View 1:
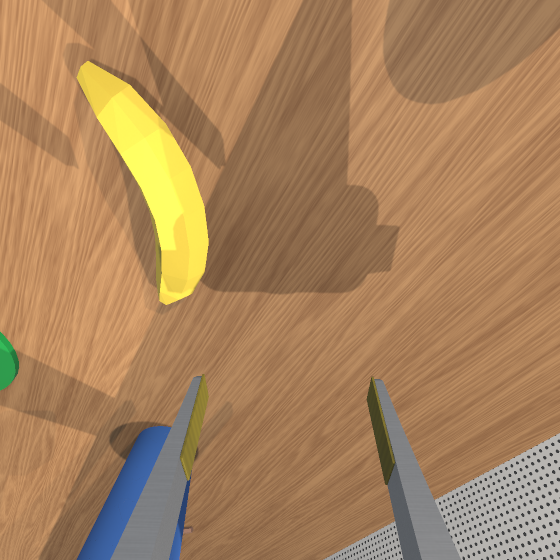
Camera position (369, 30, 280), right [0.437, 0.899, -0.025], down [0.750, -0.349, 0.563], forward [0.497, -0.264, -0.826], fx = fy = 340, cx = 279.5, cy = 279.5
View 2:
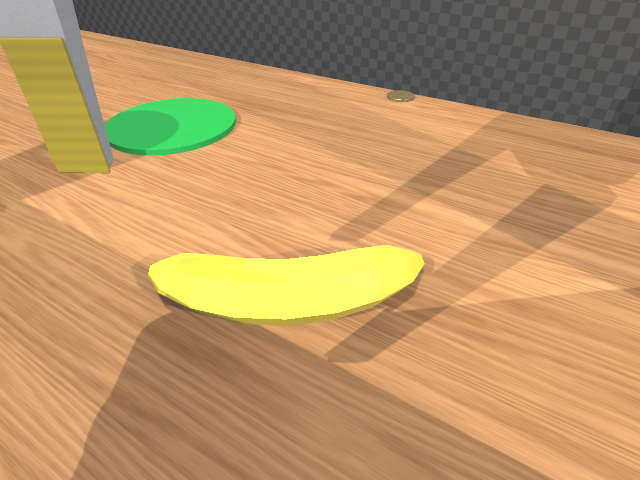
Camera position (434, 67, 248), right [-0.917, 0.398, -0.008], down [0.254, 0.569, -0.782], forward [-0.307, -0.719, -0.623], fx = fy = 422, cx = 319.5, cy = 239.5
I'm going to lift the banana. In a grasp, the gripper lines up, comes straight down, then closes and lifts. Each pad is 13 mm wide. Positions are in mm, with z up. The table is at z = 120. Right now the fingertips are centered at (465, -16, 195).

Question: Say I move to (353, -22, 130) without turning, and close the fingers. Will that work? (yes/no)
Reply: no
